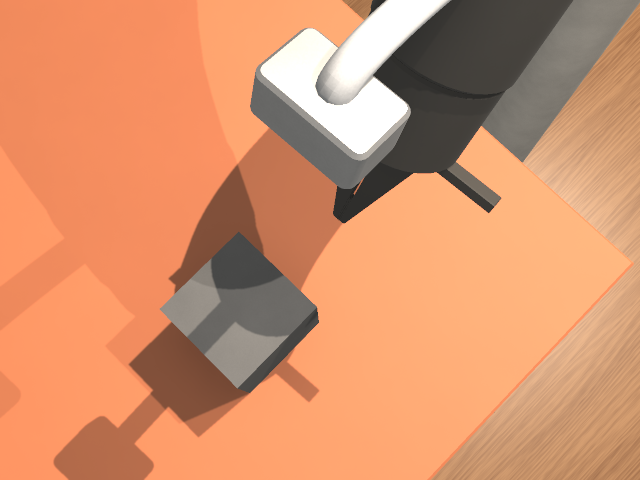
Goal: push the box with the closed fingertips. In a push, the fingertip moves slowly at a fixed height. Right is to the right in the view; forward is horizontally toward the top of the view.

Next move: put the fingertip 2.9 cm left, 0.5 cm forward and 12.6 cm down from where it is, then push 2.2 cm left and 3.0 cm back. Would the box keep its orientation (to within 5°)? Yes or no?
Yes
